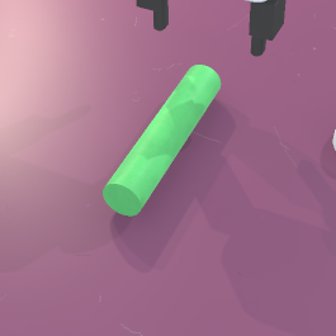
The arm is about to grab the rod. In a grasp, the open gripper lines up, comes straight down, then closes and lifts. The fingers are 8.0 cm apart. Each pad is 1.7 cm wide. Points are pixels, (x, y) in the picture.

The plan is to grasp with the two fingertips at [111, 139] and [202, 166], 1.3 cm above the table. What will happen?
It's held firmly, and lifts cleanly.
